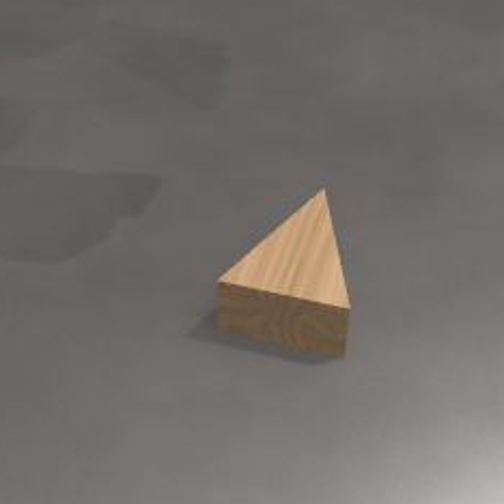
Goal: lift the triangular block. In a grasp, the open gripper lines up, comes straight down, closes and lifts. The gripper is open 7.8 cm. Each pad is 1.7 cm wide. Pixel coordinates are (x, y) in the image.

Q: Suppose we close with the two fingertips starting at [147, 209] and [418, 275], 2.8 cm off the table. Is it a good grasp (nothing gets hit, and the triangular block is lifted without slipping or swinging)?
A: No
